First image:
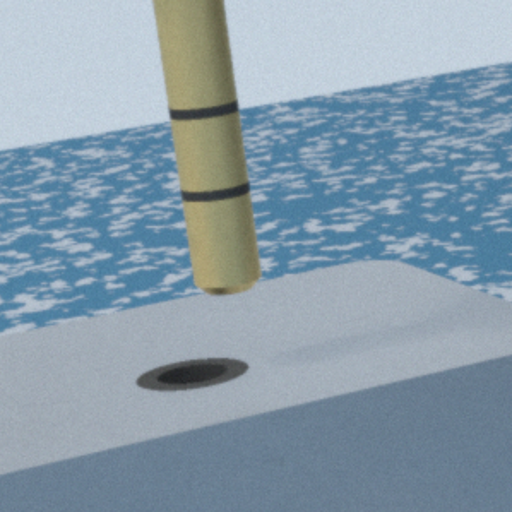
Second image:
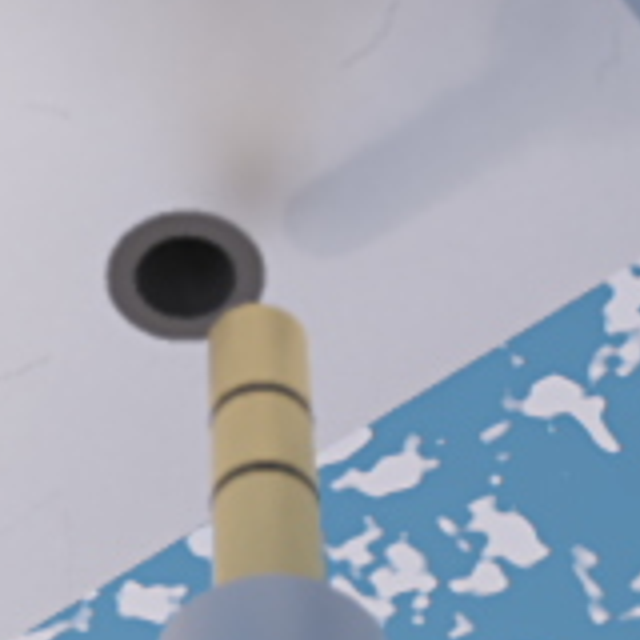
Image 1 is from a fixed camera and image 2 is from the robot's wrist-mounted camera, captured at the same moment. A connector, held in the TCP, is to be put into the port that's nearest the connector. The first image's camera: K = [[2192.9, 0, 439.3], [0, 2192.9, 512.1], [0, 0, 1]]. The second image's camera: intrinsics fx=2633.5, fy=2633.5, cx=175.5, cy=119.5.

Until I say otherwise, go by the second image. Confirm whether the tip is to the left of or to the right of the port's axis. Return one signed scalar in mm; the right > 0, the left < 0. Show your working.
Tip at (257, 335), port at (185, 277)
Gap along the axis ≈ 7.8 mm
Pushed straight in, it lands at (254, 265)
Its miss has a component of 68.9 px to the right
Scale that way ≈ 15.02 px/mm
Offset = 68.9 / 15.02 = 4.6 mm
So: 4.6

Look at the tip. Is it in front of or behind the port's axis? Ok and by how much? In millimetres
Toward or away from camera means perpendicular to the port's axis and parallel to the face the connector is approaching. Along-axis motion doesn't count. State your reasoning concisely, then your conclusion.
The second image: tip at (257, 335), port at (185, 277)
The first image: tip at (229, 289), port at (192, 374)
Let g be the gap along the axis, d the offset away from the second image's camera, and s the offset to the right in the second image
s ≈ 4.6 mm
In the second image it looks 3.8 mm out along the axis: 0.57 g + 0.82 d - 0.02 s = 3.8
In the first image it looks 7.4 mm out along the axis: 0.97 g - 0.24 d - 0.08 s = 7.4
Solving: g = 7.8 mm, d = -0.7 mm
So: in front, 0.7 mm

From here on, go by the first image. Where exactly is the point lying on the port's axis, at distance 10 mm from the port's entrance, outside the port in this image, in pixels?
(177, 271)

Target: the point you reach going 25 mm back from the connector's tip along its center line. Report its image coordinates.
(191, 19)

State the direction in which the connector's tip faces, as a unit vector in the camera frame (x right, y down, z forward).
[0.11, 0.94, 0.33]

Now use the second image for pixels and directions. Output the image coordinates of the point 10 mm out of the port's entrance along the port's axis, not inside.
(186, 367)

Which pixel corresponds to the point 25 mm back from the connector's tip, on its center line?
(269, 601)

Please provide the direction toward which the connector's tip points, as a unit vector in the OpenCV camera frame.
[0.00, -0.52, 0.85]

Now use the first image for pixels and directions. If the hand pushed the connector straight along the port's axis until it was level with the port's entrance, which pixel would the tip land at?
(240, 369)

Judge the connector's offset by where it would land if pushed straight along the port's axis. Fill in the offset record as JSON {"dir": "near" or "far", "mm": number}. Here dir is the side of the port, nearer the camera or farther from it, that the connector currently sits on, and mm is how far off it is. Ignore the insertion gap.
{"dir": "near", "mm": 0.7}

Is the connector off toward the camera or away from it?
toward
